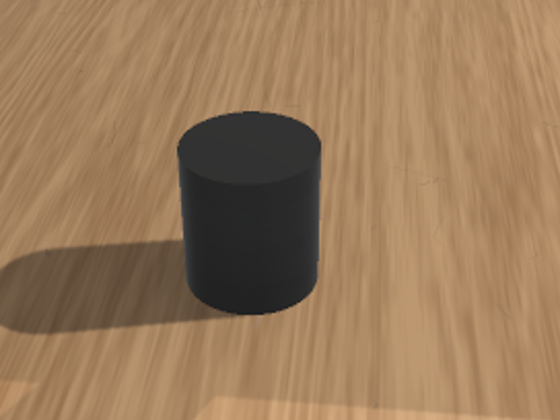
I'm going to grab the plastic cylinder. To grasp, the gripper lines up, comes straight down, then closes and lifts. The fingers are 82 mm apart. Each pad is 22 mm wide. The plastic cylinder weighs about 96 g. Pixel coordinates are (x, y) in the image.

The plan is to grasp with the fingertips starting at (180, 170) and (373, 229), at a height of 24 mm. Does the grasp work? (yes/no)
yes
